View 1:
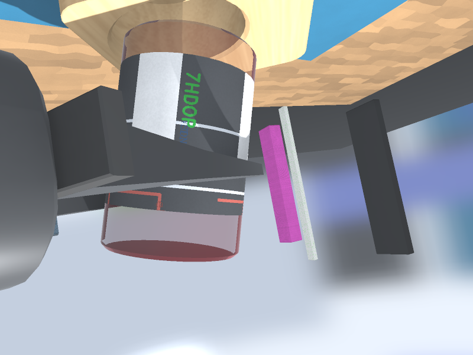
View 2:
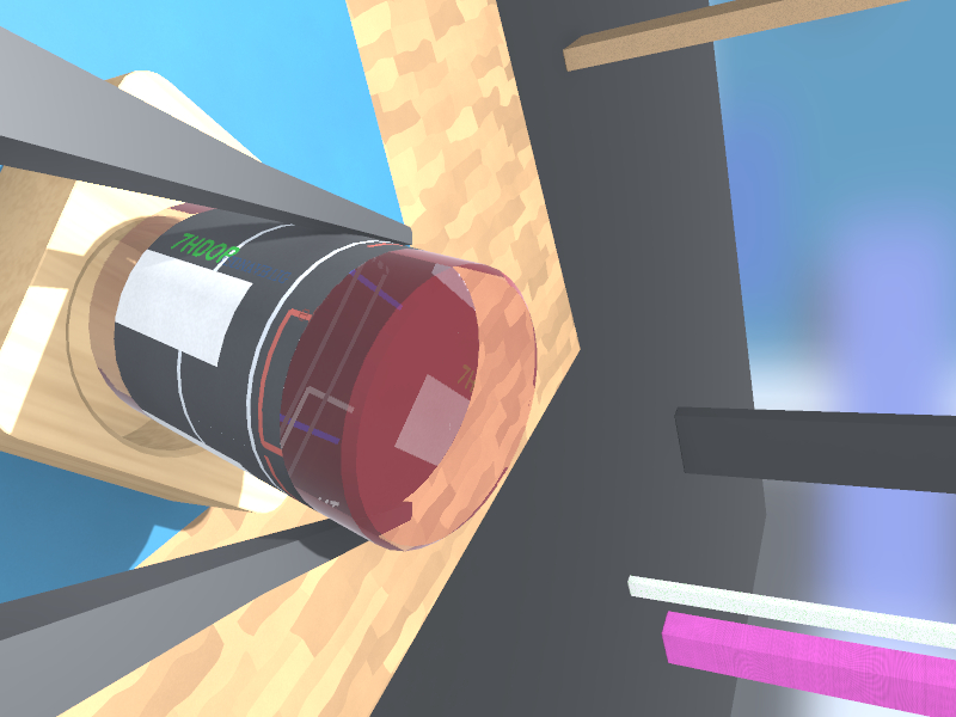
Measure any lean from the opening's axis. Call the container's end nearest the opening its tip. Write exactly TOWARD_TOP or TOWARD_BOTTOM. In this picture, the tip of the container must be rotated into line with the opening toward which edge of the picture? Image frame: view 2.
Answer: TOWARD_BOTTOM
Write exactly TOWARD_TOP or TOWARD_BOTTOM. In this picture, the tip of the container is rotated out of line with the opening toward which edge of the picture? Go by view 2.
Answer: TOWARD_TOP
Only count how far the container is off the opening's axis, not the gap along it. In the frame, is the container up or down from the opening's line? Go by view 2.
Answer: It's up from the line in the frame.
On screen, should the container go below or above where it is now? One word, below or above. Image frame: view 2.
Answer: below
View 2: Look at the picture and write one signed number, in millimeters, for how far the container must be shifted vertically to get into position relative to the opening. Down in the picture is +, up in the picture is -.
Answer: +7.2 mm
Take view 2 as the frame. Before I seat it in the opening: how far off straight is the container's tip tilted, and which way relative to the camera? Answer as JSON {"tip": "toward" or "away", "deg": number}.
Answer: {"tip": "away", "deg": 6.7}
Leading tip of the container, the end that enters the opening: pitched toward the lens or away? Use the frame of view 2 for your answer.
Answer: Away
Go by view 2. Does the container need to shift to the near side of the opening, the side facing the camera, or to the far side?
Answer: far
